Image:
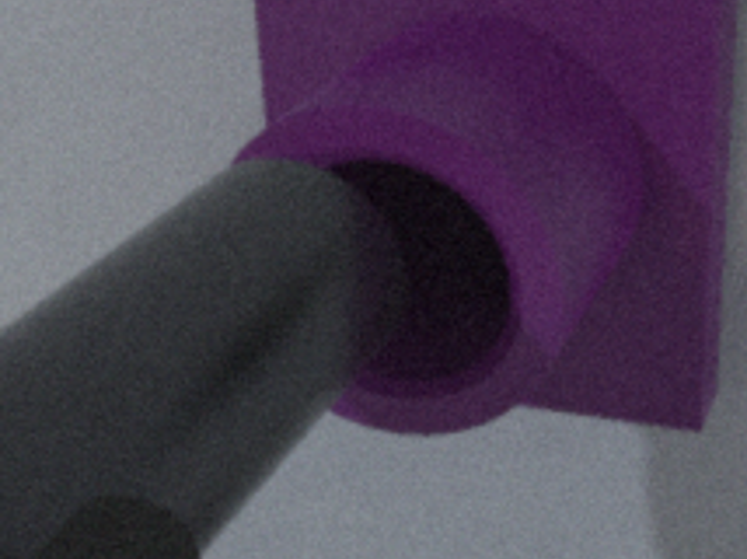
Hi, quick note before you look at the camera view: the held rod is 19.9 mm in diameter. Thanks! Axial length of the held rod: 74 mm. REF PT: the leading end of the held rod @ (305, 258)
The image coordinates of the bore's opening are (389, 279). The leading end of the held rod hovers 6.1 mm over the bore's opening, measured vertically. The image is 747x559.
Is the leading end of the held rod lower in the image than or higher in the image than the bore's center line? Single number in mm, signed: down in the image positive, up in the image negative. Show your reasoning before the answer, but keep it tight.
Leading end at (305, 258), bore at (389, 279)
Gap along the axis ≈ 6.1 mm
Pushed straight in, it lands at (328, 237)
Its miss has a component of 43.2 px up in the image
Scale that way ≈ 10.35 px/mm
Offset = 43.2 / 10.35 = 4.2 mm
=> -4.2
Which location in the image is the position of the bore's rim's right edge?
(505, 278)
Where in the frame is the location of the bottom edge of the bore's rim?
(415, 386)
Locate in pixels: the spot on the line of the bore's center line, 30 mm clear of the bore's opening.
(272, 404)
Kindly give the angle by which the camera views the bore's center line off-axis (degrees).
28°
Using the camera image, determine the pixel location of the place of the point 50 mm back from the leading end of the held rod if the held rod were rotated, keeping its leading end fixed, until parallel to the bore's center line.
(40, 502)
